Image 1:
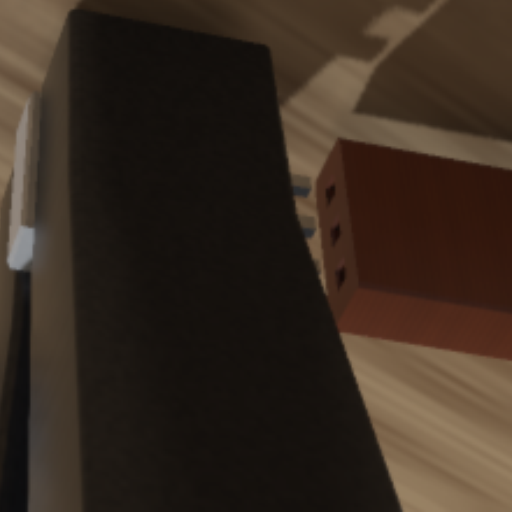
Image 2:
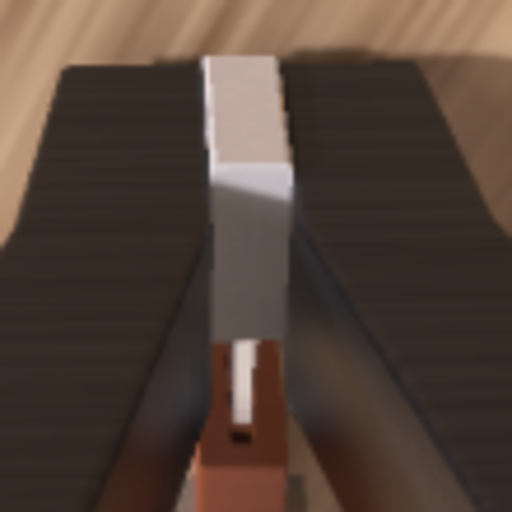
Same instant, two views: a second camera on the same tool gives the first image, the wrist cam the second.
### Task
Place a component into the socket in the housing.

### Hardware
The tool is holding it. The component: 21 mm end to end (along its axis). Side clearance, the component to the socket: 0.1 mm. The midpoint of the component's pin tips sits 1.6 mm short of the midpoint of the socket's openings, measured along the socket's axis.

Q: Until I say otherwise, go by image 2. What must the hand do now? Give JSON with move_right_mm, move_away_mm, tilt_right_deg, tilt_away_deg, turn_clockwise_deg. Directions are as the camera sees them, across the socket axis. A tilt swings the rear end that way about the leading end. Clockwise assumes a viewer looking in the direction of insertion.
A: {"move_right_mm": 0.1, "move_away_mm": 0.0, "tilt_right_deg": 0, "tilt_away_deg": 0, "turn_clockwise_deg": 0}
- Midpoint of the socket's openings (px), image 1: [335, 231]
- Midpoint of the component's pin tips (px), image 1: [313, 228]
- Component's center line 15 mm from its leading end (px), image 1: [108, 191]
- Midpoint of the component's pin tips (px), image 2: [239, 378]
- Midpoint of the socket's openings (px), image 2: [239, 396]
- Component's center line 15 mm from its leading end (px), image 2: [243, 195]
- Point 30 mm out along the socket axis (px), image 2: [250, 3]
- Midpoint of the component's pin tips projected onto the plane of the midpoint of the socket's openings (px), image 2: [238, 396]
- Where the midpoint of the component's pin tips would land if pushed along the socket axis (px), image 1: [334, 231]
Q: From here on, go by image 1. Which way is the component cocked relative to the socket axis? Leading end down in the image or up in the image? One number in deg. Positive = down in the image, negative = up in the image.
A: 0
